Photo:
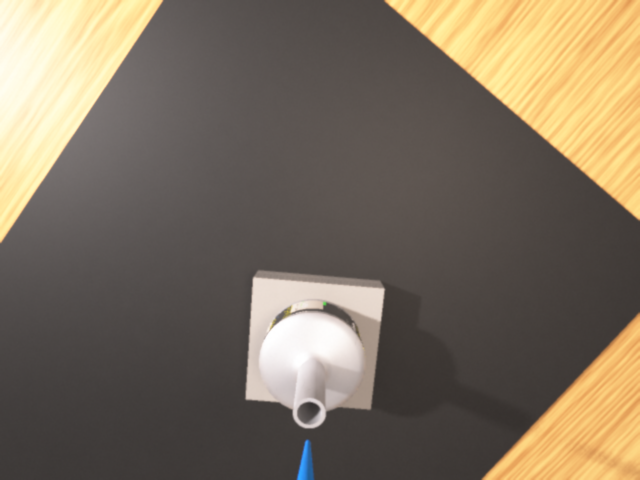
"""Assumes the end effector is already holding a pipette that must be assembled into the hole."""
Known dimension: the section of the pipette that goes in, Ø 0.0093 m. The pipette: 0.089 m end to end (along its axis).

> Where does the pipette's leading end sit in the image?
(307, 442)
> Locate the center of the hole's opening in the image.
(309, 413)
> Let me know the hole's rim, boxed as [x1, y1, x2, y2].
[296, 401, 321, 424]
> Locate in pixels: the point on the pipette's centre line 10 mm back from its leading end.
(306, 458)
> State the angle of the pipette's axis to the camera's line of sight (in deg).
36 degrees
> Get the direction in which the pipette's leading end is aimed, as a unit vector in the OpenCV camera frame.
[0.00, -0.15, 0.99]
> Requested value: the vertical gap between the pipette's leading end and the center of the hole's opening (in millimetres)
17.8 mm
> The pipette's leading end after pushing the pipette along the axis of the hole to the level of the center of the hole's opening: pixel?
(309, 416)
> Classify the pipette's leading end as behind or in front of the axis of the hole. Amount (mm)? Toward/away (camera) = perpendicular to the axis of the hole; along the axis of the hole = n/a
Behind, 1.9 mm
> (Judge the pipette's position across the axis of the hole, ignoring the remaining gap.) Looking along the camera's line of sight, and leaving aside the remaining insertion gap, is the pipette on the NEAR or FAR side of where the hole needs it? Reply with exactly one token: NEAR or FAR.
FAR
